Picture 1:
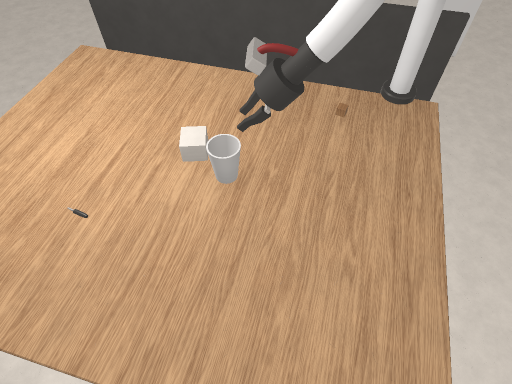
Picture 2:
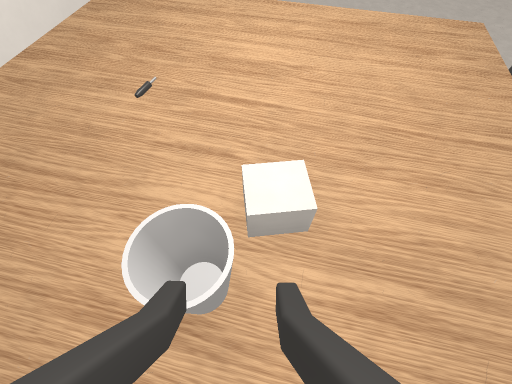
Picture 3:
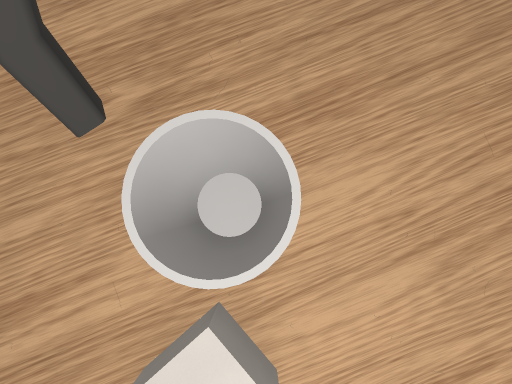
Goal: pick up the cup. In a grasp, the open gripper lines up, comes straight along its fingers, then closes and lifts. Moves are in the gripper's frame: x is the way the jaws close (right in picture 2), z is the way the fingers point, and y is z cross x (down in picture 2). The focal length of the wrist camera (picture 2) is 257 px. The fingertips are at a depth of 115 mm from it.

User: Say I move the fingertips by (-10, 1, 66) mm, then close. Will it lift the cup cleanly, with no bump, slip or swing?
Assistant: Yes

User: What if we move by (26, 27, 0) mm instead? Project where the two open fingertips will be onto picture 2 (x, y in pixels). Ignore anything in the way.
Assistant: (243, 352) and (330, 353)

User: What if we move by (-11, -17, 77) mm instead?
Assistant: (199, 219) and (253, 220)
